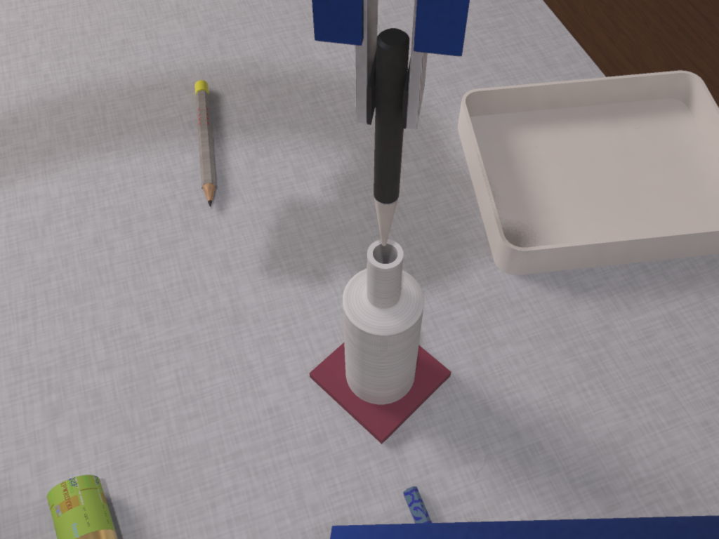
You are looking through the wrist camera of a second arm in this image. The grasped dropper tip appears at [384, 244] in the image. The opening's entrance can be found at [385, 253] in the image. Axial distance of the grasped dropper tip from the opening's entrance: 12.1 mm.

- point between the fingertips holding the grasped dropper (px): [390, 105]
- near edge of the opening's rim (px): [384, 263]
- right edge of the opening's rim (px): [397, 254]
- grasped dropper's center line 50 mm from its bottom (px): [387, 165]
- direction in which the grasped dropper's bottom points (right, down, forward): [0.00, 0.54, 0.84]
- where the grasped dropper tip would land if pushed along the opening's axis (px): [383, 260]
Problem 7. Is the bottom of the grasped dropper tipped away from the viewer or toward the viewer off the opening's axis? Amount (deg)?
away, 1°
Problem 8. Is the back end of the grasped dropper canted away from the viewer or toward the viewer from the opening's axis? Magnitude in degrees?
toward, 1°
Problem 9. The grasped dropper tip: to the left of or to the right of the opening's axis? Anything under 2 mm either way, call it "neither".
neither
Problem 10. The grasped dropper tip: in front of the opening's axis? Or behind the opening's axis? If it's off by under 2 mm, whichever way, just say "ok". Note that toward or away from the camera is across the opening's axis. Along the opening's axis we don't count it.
in front
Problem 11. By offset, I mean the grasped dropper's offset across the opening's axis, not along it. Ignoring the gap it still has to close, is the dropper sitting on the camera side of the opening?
Yes
